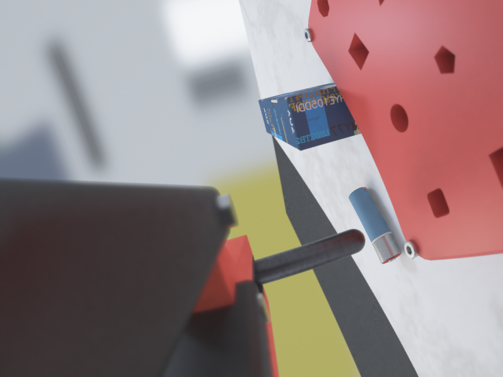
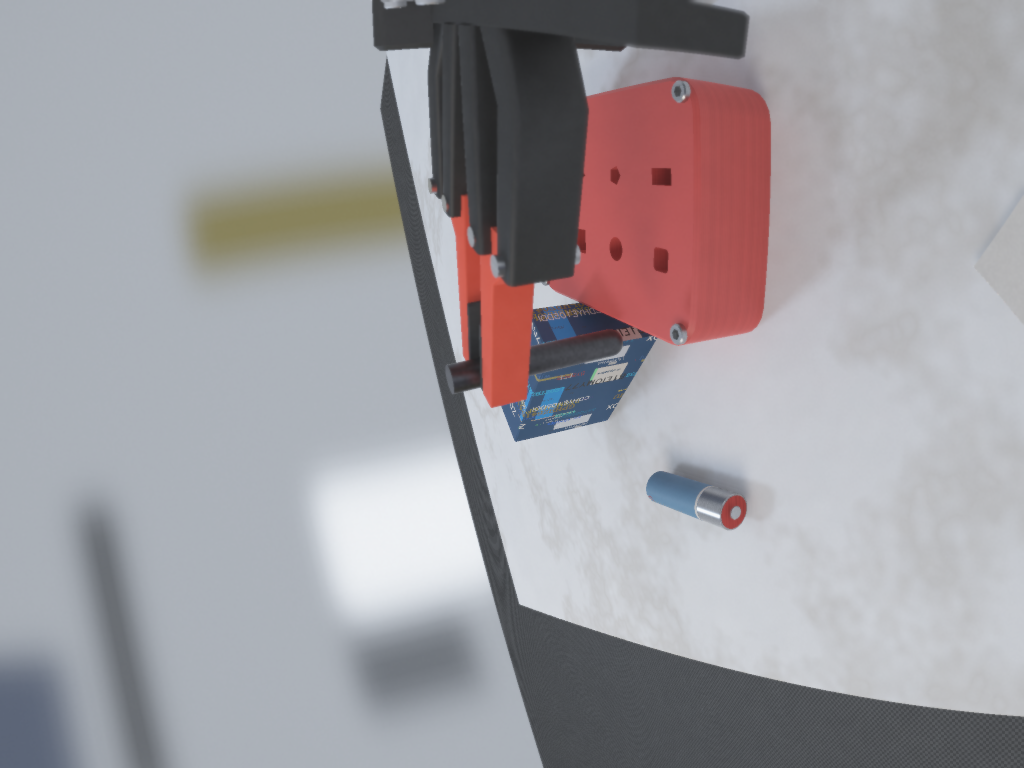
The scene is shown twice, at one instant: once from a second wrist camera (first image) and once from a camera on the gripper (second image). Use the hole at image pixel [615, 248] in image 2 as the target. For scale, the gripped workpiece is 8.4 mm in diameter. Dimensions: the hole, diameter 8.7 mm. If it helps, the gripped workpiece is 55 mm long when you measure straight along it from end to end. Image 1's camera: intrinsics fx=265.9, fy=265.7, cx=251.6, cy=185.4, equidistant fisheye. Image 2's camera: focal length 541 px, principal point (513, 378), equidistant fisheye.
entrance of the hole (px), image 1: (399, 118)
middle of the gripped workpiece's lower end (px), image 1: (364, 237)
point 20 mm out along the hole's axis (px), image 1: (341, 133)
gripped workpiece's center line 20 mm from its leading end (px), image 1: (308, 256)
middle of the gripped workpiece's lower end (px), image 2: (621, 340)
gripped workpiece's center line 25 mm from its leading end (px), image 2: (548, 356)
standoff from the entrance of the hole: 15 mm
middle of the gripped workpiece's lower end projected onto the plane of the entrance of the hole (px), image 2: (660, 333)
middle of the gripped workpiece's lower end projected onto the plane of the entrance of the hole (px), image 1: (400, 221)

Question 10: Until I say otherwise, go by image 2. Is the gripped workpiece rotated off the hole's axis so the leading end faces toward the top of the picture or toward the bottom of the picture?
up

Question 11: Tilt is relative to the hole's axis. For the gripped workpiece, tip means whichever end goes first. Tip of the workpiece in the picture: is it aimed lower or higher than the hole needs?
higher

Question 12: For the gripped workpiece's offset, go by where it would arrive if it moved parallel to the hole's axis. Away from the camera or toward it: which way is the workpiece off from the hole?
toward

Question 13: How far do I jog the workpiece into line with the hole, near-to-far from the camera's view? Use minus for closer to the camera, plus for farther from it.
+21 mm

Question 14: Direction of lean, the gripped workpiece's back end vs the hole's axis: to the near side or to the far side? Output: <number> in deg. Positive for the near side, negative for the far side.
-2

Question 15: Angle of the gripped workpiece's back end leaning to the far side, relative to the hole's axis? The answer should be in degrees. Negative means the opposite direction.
2

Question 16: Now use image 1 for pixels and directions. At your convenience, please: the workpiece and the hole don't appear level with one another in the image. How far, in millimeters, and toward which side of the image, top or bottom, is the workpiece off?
Toward the bottom, 31 mm
